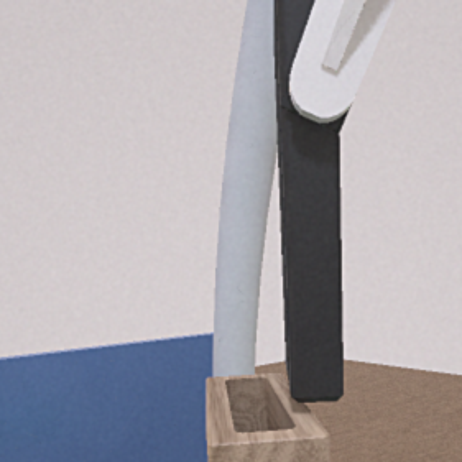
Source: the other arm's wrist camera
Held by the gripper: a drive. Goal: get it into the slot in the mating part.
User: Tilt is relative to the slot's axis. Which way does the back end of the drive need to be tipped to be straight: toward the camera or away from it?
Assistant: The back end needs to be tipped toward the camera.
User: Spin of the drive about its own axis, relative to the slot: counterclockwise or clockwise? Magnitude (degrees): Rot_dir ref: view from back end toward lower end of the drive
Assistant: clockwise, 8 degrees
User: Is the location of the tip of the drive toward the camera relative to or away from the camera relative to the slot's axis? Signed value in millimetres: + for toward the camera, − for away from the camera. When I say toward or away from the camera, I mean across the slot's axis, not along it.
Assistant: -9.7
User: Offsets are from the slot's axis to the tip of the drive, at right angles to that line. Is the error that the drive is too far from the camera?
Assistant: Yes
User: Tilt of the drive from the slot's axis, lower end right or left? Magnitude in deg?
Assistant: 0 degrees
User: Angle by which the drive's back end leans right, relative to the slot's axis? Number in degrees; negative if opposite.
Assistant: 0
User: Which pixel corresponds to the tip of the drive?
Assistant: (309, 383)
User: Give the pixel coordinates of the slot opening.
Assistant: (253, 399)
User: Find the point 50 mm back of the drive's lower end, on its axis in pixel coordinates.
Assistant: (303, 183)
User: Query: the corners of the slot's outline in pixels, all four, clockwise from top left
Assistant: (224, 379), (265, 376), (297, 428), (234, 433)
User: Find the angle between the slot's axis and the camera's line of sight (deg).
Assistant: 76 degrees
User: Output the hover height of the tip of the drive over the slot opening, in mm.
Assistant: 1.3 mm
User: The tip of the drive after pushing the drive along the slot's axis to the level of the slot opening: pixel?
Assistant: (309, 388)
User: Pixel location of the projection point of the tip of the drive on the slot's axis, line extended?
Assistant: (253, 393)
